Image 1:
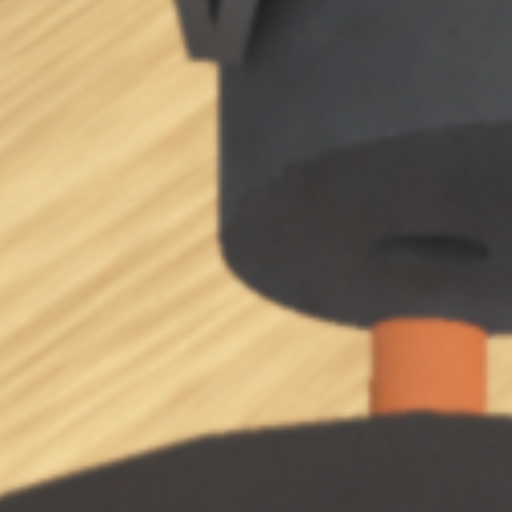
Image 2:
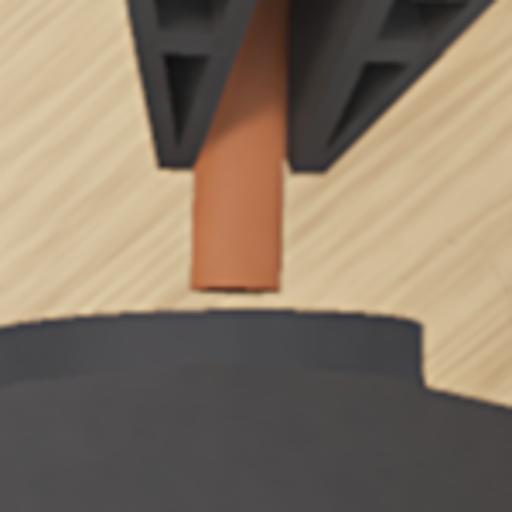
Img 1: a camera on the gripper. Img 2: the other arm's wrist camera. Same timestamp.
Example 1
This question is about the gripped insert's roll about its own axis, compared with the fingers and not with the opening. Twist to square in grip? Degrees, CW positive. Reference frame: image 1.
-14°

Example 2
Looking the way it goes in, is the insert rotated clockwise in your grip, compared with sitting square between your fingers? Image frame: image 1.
Yes
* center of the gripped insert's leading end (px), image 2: [235, 291]

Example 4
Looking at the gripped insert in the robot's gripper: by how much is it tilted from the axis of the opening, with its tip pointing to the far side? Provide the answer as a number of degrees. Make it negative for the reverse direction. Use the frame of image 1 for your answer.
0
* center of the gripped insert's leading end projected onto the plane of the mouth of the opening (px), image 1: [426, 276]
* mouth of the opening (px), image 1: [429, 250]
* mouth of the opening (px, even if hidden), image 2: [249, 332]

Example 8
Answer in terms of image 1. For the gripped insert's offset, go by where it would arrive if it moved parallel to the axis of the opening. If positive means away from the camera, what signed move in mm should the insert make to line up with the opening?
-4.4 mm

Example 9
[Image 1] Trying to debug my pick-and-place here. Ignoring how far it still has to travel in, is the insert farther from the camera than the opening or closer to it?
Farther
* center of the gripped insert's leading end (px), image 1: [428, 333]
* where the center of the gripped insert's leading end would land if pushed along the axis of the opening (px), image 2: [236, 337]
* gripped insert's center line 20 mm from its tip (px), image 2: [242, 44]
